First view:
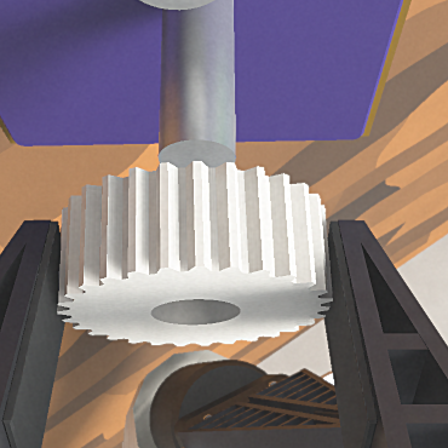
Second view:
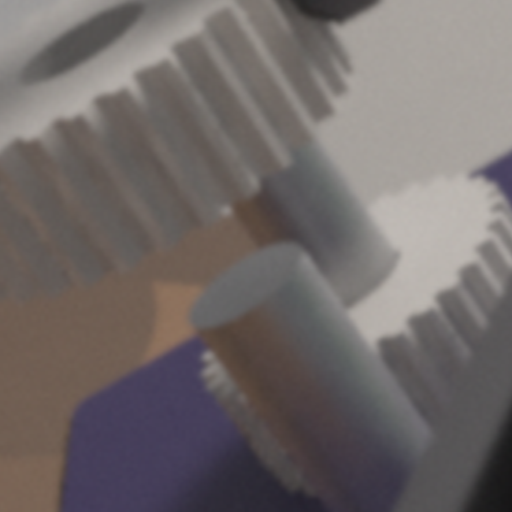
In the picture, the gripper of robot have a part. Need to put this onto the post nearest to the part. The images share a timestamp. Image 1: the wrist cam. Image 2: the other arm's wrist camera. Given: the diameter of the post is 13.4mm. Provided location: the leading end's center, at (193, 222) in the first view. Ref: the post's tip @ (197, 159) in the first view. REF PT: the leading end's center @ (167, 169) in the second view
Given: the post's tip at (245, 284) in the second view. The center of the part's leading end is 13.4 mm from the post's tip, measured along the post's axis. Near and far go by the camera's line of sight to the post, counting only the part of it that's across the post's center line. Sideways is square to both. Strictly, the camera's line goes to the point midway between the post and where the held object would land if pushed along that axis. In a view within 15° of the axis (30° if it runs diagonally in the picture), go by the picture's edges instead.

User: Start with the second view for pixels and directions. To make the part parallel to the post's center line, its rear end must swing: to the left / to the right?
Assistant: Left
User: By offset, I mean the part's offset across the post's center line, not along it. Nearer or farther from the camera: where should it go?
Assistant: nearer
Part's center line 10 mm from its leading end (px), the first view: (195, 280)
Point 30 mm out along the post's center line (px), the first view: (196, 326)
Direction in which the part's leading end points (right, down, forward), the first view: [-0.03, -0.93, 0.36]
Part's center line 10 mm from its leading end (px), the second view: (111, 87)
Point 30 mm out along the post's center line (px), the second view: (70, 43)
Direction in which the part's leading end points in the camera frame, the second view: [0.44, 0.78, 0.45]
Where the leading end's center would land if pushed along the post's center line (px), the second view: (242, 272)
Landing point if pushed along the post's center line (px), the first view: (194, 149)
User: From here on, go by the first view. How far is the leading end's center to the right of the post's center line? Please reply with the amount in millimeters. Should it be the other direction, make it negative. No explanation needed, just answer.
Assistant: 0
